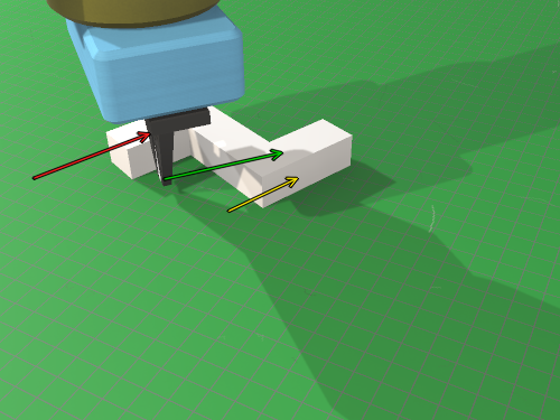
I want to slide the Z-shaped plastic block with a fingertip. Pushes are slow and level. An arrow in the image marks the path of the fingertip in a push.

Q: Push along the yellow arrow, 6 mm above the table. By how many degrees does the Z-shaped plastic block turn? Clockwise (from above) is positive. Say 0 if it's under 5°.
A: -23

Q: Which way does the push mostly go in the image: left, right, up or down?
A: right
